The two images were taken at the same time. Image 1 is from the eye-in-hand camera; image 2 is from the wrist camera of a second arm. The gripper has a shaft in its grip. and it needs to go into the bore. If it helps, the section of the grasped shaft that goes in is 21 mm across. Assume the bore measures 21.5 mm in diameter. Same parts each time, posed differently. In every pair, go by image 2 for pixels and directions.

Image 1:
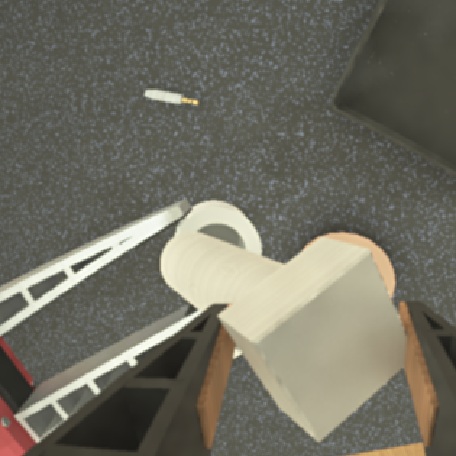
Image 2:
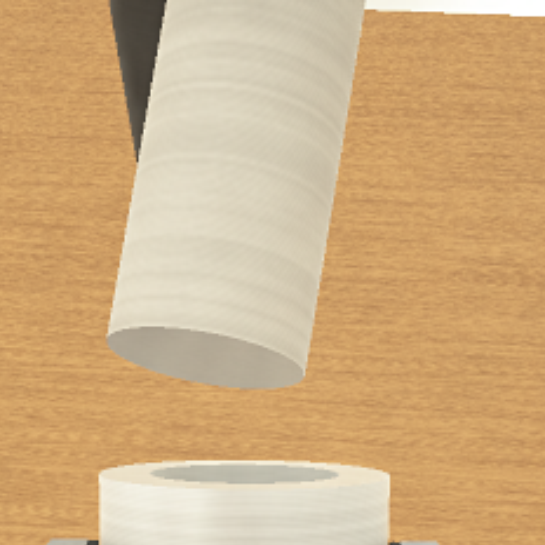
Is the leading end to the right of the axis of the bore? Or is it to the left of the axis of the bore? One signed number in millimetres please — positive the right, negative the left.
-4.3
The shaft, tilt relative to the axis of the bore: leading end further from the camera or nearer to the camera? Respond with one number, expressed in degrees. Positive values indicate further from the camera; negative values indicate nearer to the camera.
-16
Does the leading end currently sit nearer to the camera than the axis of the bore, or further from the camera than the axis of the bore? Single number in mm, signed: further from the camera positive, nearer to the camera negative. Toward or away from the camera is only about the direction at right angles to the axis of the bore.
-8.3
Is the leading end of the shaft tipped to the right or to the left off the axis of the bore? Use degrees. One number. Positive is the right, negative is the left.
-9
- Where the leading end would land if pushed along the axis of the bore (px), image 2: (205, 480)
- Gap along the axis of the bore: 12.7 mm

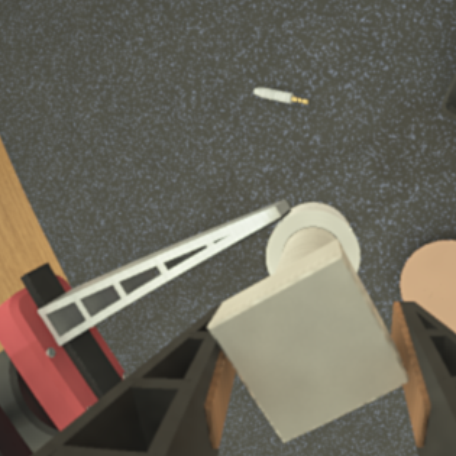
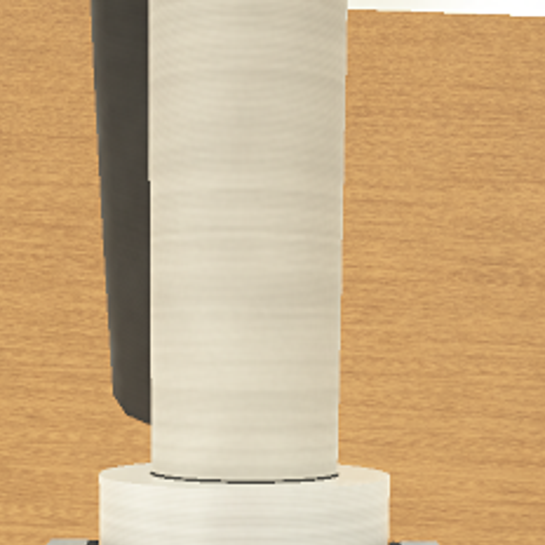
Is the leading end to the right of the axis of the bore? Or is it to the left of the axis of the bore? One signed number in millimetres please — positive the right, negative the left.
0.0
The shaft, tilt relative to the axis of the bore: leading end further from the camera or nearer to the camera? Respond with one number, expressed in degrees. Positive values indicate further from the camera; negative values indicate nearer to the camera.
0
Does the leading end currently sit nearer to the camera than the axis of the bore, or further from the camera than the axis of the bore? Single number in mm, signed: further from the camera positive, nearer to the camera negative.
0.0
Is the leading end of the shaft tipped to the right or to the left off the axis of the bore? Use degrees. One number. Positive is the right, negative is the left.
0
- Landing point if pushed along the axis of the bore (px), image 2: (244, 473)
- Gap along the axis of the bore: 0.3 mm

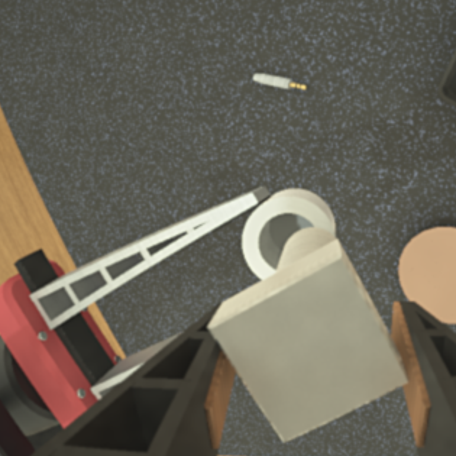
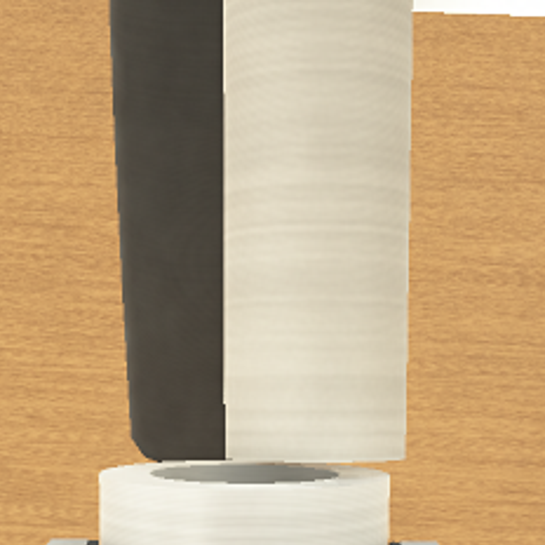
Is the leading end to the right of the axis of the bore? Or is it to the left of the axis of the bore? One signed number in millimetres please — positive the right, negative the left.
8.1
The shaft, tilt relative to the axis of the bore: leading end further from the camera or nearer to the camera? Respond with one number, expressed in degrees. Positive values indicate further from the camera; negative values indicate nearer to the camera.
-2
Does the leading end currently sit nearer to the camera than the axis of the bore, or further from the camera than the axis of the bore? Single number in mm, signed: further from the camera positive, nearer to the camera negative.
5.4
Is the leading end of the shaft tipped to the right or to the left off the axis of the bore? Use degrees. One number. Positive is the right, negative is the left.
1
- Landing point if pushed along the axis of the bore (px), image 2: (314, 469)
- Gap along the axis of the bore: 1.3 mm

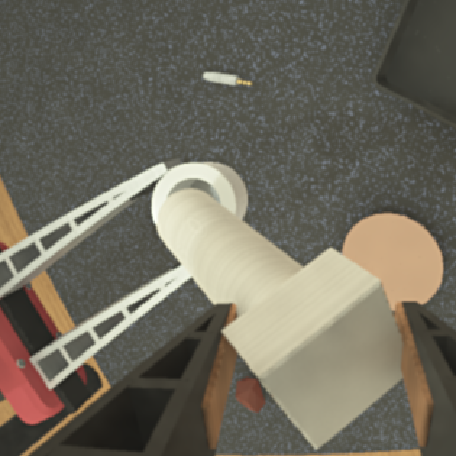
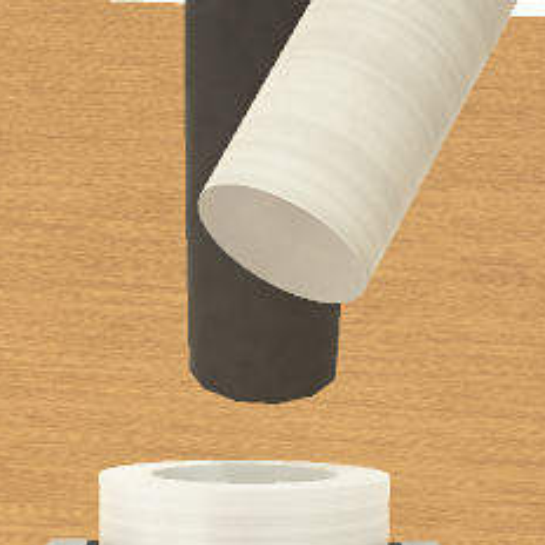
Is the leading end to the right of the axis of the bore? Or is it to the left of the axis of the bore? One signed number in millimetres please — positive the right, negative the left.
3.9
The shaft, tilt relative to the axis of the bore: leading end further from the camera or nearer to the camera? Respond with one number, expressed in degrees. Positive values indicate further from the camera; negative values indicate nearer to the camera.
-23
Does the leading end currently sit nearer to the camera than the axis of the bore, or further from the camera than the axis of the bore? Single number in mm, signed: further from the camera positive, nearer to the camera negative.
2.8
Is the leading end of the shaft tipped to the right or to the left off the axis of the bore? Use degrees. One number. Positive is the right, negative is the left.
-27
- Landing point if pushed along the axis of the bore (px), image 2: (278, 471)
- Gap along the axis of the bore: 25.1 mm
